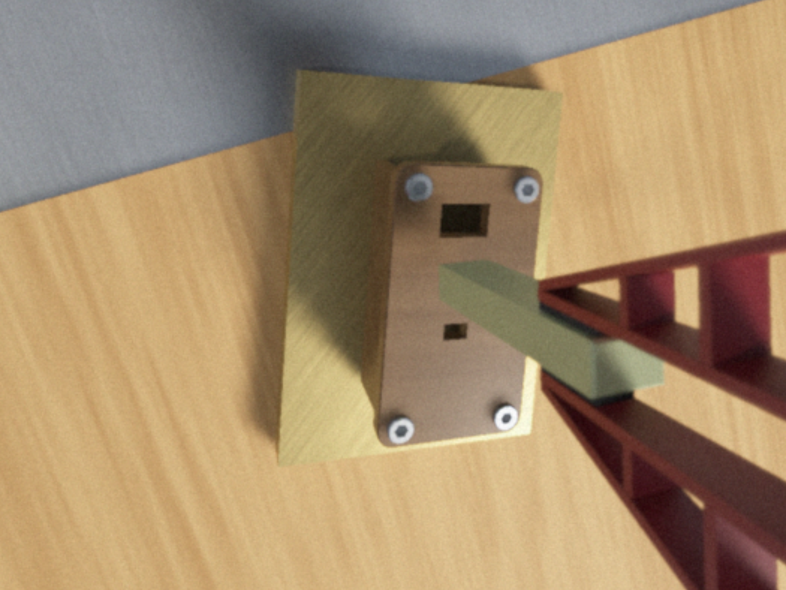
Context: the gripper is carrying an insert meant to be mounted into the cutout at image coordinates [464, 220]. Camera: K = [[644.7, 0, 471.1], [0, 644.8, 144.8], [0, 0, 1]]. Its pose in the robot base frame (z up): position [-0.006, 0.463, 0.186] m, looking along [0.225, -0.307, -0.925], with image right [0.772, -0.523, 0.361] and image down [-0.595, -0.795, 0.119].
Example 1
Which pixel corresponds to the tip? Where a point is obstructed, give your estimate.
(463, 278)
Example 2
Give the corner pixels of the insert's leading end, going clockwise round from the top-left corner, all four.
(439, 265), (484, 261), (485, 291), (440, 296)
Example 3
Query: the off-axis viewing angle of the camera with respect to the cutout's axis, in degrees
25 degrees
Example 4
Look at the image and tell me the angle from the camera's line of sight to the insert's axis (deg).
24 degrees
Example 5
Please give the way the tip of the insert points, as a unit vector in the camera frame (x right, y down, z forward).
[-0.37, 0.01, 0.93]
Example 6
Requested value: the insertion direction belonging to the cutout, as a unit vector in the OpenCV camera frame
[-0.36, -0.12, 0.92]
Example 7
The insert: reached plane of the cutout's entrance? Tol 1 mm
No
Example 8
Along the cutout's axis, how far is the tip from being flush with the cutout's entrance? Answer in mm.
11 mm
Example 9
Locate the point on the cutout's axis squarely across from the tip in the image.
(481, 231)
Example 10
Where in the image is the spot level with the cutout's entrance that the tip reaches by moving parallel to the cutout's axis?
(447, 264)
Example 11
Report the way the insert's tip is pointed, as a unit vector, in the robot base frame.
[-0.08, -0.10, -0.99]
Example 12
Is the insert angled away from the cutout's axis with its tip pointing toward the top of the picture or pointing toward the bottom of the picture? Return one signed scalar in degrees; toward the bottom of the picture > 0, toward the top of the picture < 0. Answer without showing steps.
7
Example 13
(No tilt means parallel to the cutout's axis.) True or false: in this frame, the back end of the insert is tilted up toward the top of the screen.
True
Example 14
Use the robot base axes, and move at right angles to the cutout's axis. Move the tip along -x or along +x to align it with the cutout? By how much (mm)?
+x, 10 mm
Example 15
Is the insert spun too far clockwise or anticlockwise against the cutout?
anticlockwise
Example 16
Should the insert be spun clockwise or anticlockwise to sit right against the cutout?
clockwise
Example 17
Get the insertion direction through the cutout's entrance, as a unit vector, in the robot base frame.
[0.00, 0.00, -1.00]
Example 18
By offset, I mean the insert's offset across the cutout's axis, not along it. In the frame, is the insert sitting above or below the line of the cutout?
Below
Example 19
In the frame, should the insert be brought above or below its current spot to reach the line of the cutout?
Above
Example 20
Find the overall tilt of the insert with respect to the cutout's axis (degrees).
7 degrees
